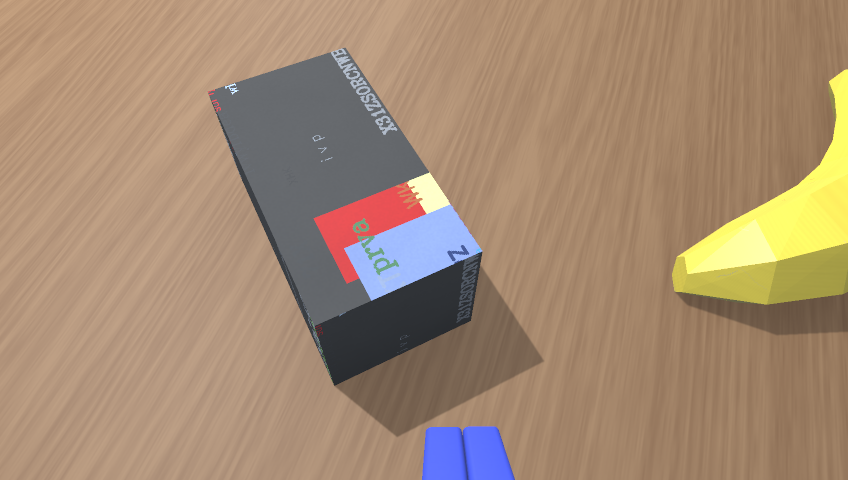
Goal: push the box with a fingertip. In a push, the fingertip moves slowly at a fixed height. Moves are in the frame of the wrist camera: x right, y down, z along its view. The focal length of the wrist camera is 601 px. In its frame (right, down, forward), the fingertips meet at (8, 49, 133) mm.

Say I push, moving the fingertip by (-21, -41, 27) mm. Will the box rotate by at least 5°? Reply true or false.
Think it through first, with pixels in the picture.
The push goes from (461, 462) to (375, 270).
In the picture, it goes mostly up.
The center of mass is at (340, 207). Projected to the push's height, it's at (337, 193).
The push's line passes through the center of mass.
Pushing up, through the center of mass, slides it with almost no turn.
Answer: false

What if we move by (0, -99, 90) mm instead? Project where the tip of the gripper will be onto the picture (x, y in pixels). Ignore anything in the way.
(446, 106)
